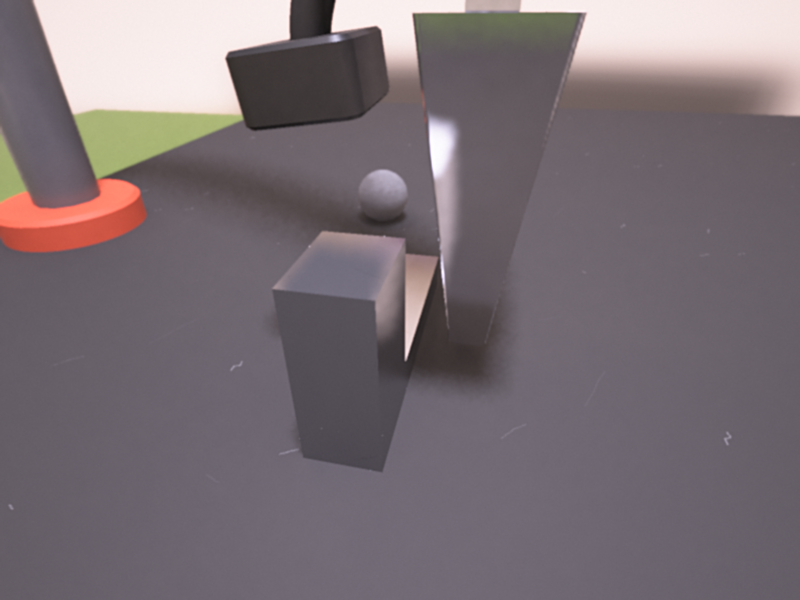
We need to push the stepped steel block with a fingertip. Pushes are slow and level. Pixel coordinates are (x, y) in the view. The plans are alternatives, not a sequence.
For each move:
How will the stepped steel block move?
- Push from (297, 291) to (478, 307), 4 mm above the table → It slides, and turns clockwise by about 40° (seen from above).
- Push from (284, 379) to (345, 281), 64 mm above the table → It slides along with almost no turn.
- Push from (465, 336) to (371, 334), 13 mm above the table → It slides, and turns counterclockwise by about 25° (seen from above).
